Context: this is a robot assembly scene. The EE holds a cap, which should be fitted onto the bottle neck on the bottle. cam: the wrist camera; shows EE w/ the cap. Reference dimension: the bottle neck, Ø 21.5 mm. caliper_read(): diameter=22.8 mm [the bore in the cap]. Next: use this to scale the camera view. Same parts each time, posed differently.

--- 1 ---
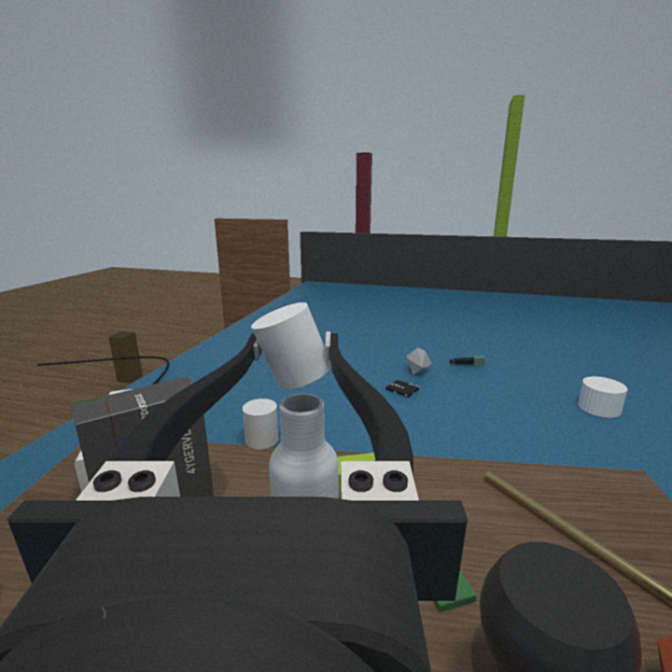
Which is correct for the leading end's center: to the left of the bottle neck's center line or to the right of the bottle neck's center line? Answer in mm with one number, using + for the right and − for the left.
2
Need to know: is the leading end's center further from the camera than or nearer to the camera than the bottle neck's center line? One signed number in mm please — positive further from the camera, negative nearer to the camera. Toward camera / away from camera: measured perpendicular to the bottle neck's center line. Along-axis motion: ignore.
0
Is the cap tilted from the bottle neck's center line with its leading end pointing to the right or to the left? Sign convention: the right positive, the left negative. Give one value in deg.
20
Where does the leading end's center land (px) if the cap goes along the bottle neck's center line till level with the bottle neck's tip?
(305, 403)
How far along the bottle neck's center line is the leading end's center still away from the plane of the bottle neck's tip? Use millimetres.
15 mm

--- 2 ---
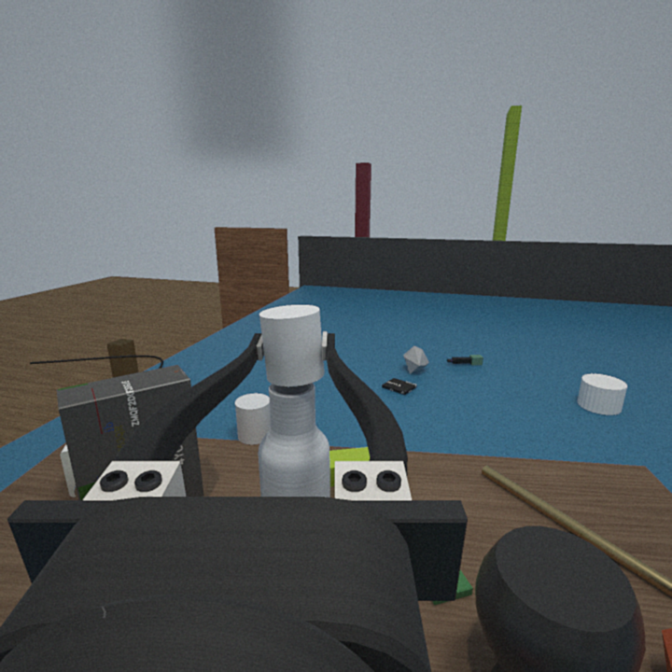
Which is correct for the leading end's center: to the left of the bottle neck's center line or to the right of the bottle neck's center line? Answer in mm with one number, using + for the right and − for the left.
2
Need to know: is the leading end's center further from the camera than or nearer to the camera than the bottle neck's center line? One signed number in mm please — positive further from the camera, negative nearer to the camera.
1
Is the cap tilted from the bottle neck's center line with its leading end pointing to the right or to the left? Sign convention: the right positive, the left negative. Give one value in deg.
4
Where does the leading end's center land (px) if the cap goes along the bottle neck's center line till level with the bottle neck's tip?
(296, 385)
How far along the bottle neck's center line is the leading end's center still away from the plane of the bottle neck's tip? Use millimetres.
5 mm

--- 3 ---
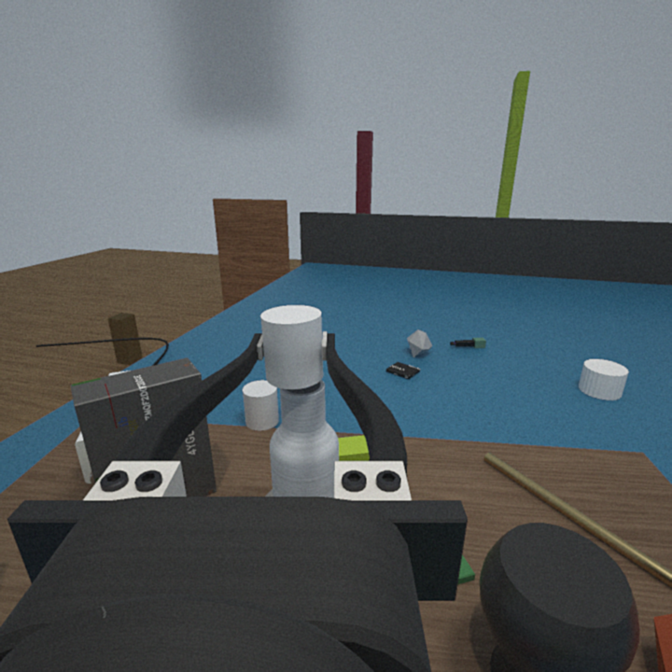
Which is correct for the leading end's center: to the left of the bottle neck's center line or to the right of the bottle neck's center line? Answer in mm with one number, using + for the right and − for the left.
-3
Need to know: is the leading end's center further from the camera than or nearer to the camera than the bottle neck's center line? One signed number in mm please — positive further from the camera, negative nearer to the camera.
-1
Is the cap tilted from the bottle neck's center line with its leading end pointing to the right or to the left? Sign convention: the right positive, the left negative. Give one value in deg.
1
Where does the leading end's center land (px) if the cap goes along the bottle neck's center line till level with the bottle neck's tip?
(295, 385)
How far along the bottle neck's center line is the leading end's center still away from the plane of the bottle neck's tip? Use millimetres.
5 mm

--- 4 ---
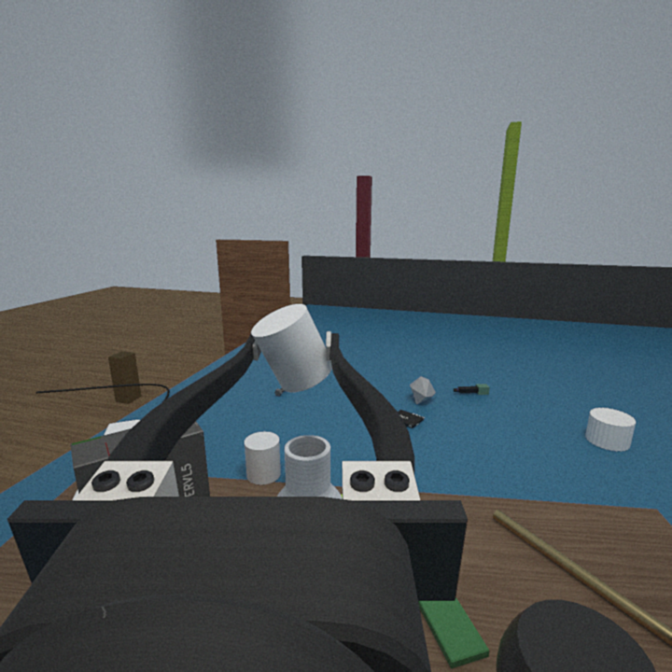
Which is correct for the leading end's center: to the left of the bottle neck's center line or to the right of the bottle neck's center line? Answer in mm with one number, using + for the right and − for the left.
1
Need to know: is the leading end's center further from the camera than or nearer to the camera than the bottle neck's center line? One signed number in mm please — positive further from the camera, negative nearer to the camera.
12
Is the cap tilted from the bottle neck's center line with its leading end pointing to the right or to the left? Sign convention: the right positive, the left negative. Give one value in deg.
23
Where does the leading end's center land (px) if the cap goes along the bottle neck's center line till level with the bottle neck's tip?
(308, 433)
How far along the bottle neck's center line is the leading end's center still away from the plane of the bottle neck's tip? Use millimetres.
31 mm

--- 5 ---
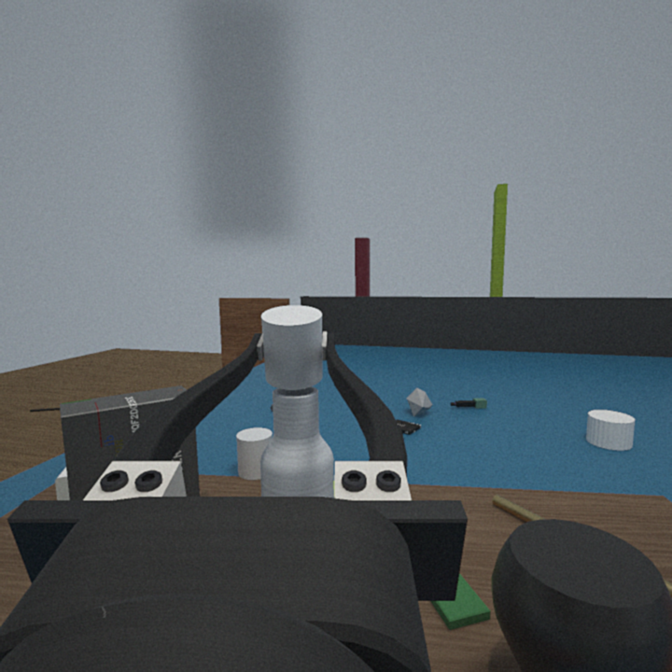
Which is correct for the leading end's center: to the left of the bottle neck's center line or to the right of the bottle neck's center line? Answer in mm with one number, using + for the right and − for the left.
0
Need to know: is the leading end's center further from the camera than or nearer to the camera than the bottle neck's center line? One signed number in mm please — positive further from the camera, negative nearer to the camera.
2
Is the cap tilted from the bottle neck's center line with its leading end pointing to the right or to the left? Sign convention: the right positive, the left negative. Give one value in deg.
1
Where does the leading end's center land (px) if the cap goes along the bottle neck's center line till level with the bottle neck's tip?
(294, 389)
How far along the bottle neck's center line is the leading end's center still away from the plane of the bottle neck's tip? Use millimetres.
6 mm

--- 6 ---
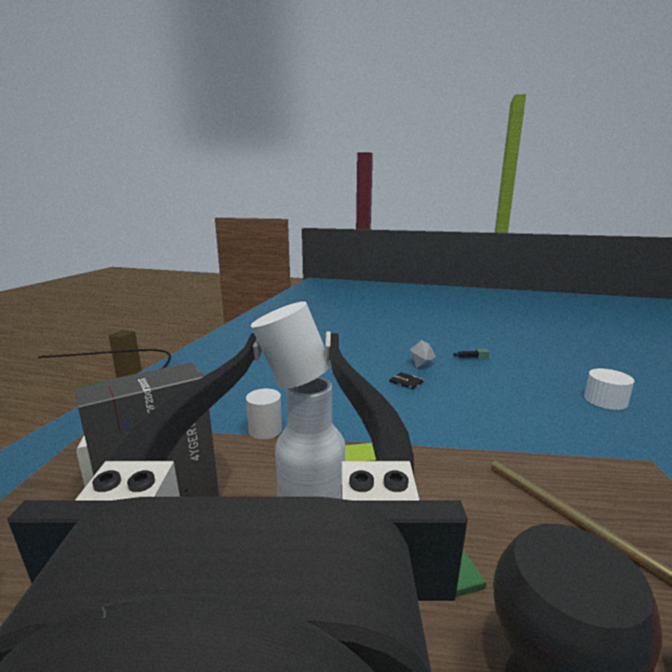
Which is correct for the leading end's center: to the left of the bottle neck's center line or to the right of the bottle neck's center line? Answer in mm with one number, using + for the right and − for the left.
-2
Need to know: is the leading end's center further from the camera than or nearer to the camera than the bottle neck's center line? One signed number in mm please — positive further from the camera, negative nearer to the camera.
0
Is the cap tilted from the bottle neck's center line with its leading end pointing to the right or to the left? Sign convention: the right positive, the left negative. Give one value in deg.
21
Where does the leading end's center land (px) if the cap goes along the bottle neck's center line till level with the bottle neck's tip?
(305, 385)
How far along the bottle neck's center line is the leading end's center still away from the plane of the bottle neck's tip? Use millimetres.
6 mm

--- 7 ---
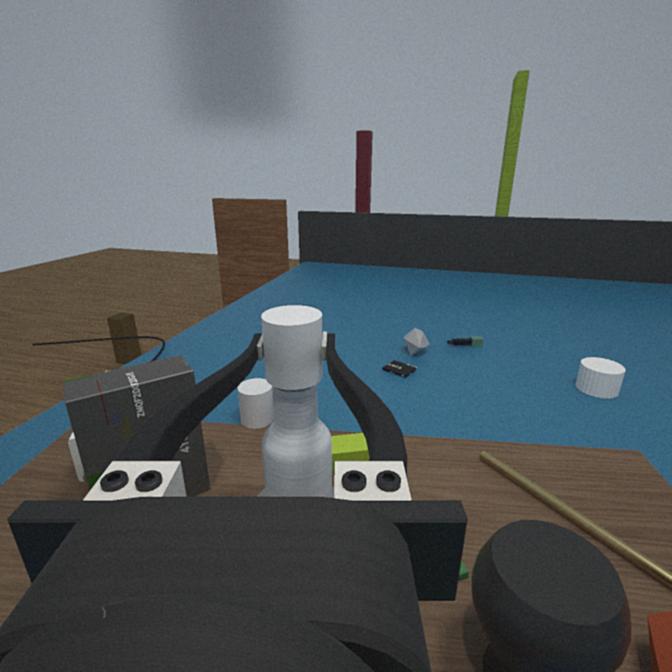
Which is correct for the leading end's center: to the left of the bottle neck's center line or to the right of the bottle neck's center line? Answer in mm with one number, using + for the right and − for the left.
0
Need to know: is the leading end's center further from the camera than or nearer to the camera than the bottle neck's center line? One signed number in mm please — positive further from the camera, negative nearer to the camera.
0
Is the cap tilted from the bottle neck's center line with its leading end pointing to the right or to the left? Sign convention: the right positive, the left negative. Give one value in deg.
0
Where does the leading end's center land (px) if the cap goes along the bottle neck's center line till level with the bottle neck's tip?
(294, 381)
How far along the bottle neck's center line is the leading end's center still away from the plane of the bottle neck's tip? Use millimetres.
3 mm

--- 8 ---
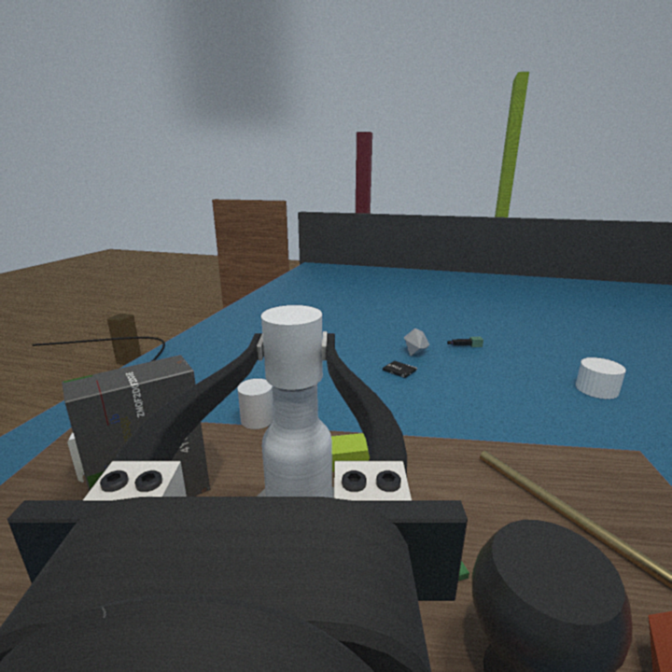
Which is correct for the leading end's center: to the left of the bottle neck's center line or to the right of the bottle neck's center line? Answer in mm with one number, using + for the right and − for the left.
0
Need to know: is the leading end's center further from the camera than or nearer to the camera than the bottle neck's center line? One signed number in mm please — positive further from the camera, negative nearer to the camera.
0
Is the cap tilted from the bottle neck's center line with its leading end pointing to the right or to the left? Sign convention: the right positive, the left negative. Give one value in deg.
0
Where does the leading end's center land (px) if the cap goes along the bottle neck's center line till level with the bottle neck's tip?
(294, 381)
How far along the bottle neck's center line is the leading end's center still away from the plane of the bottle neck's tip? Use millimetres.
2 mm
